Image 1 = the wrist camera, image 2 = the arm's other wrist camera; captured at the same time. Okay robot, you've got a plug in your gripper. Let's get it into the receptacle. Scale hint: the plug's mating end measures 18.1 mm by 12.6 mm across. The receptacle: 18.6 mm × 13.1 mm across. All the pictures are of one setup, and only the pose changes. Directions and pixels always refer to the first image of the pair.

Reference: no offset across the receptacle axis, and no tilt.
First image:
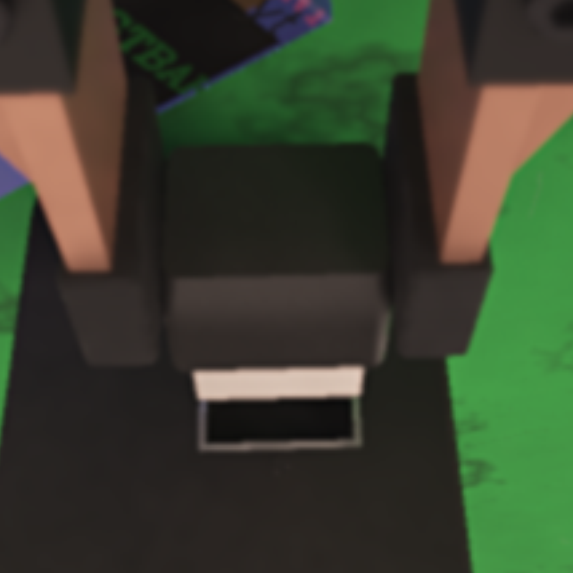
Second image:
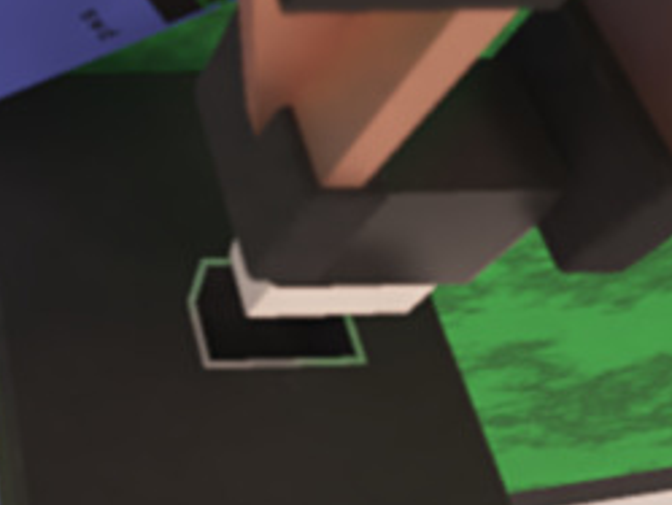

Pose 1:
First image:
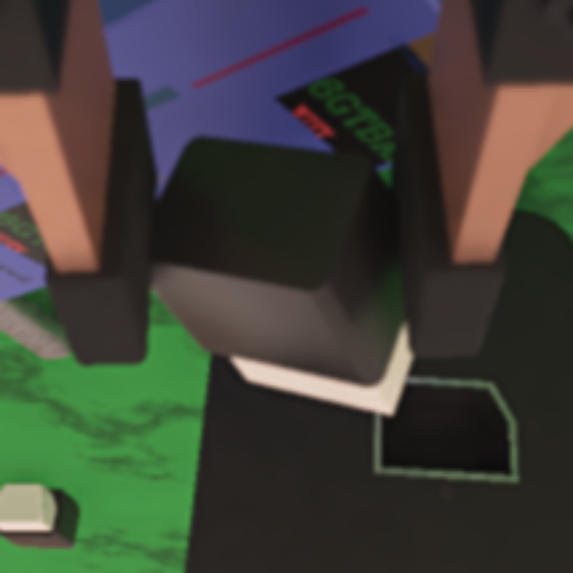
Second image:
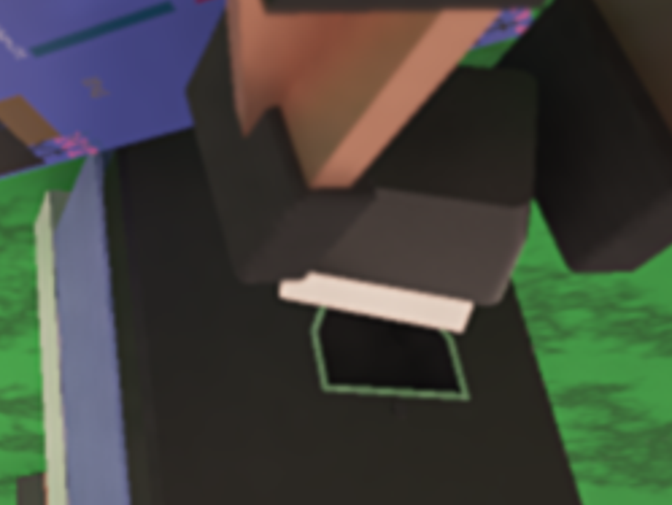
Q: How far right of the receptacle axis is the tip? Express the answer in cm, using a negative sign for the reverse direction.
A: -1.56

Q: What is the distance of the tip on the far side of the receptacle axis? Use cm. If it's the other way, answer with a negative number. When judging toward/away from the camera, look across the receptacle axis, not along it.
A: -0.66
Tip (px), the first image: (337,348)

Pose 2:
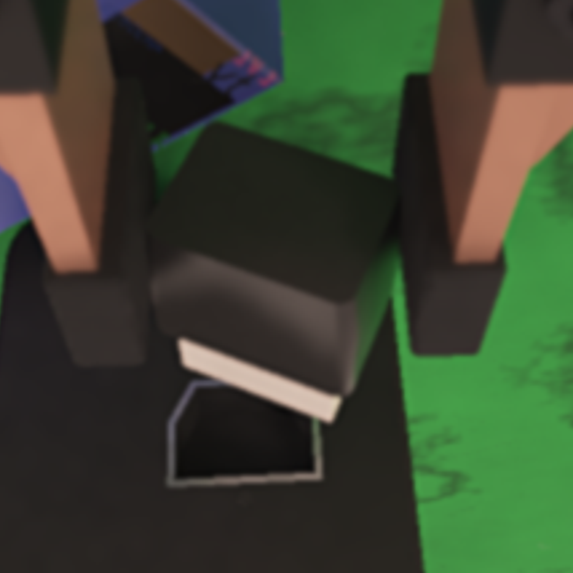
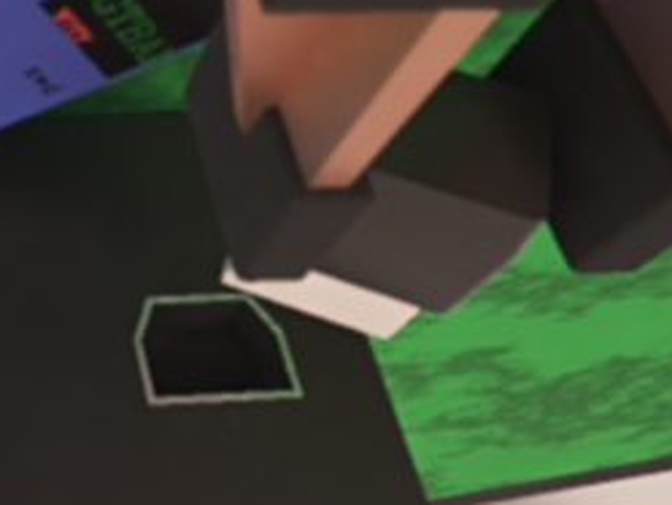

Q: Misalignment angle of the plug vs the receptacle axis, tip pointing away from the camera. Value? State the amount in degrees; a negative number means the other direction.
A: 0

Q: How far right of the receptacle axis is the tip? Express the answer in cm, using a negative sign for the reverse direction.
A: 0.48

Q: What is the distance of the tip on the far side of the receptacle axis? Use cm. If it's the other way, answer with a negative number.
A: 0.08
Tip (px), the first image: (278,347)

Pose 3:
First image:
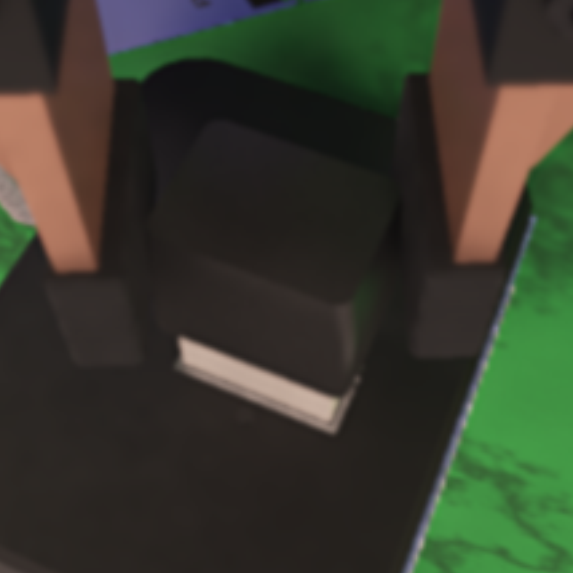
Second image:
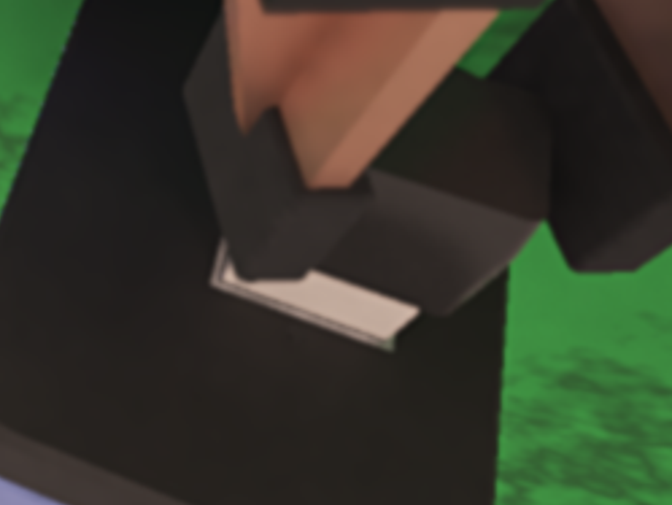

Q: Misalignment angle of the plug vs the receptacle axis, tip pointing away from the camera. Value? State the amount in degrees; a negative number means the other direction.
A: 0

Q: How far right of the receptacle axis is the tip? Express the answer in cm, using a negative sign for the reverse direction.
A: -0.01

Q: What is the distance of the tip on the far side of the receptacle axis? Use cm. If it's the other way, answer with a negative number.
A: -0.01
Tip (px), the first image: (278,347)
